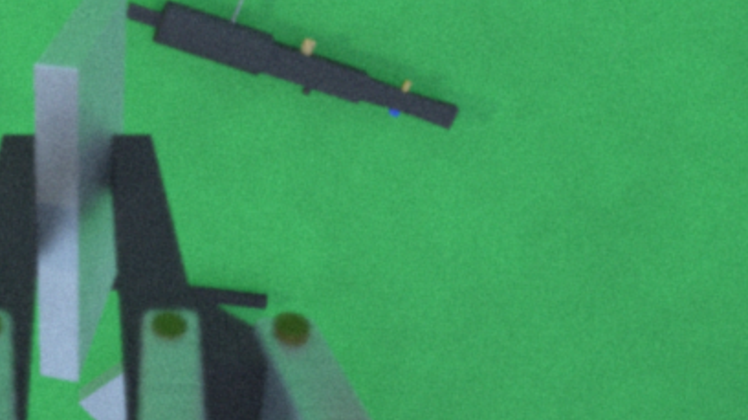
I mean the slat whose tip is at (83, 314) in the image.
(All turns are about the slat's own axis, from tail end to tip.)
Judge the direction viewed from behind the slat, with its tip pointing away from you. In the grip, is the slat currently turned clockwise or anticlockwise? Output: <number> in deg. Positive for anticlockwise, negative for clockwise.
-15

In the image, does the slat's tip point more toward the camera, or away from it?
away
